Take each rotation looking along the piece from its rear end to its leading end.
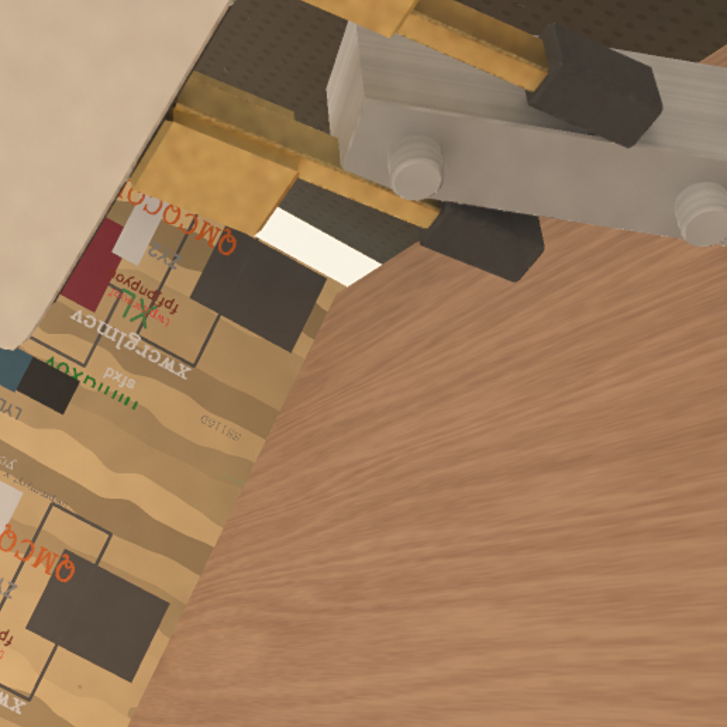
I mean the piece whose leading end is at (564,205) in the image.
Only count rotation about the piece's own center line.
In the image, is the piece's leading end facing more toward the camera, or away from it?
toward
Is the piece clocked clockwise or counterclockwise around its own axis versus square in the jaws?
clockwise
